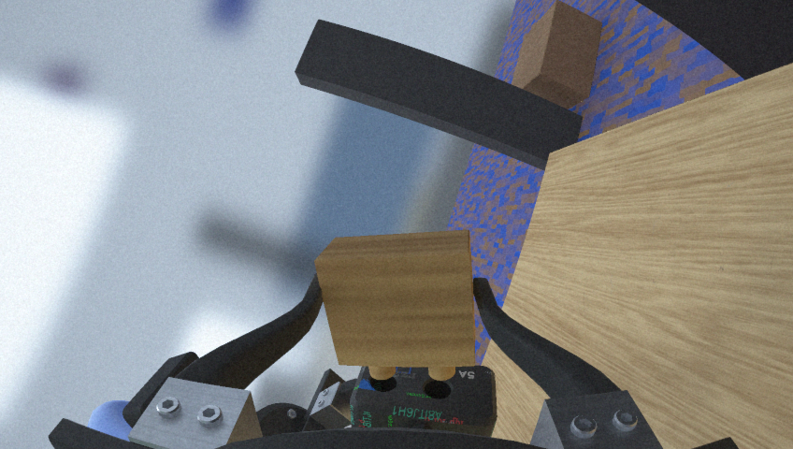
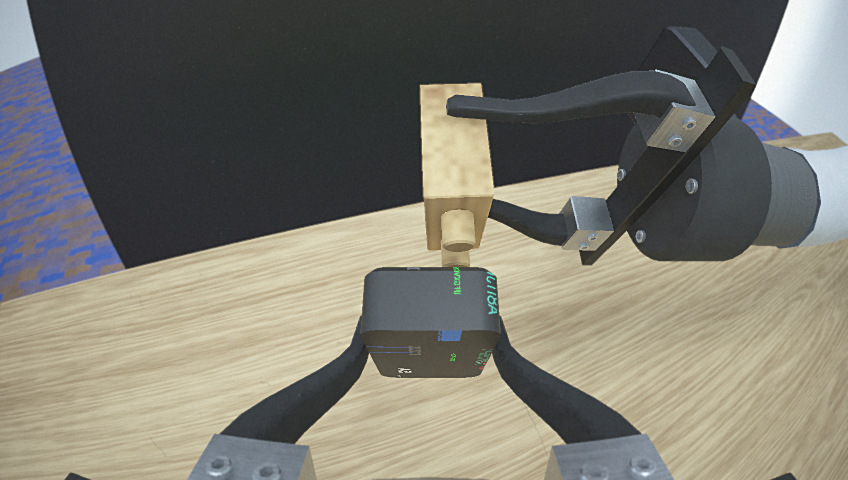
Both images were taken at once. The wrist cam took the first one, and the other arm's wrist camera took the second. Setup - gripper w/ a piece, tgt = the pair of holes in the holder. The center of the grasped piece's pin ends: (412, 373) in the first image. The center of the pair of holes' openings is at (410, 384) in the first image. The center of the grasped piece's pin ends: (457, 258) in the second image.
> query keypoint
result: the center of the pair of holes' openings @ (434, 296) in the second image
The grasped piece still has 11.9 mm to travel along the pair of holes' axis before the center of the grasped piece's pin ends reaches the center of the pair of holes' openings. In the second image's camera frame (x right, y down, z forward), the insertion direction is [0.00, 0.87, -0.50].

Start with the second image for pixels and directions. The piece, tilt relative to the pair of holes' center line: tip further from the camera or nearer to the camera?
Further

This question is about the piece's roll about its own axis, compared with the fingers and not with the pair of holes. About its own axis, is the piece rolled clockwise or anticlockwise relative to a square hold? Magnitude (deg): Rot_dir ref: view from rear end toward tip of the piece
9.0° clockwise

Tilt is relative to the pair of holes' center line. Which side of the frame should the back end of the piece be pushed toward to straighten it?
Right

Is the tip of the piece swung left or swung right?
It's swung right.

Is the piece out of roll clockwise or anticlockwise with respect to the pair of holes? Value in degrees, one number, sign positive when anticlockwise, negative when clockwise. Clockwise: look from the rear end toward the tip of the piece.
-1.0

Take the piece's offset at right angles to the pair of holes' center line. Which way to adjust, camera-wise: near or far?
Near.
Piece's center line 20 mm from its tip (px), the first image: (405, 323)
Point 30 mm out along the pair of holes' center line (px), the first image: (416, 317)
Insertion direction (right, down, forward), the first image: [-0.05, 0.93, 0.37]
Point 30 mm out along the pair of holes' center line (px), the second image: (434, 204)
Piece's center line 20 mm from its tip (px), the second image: (453, 195)
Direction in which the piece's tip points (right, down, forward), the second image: [0.03, 0.94, -0.34]
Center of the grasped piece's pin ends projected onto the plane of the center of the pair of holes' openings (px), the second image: (458, 297)
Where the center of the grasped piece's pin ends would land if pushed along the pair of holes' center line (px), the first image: (410, 397)
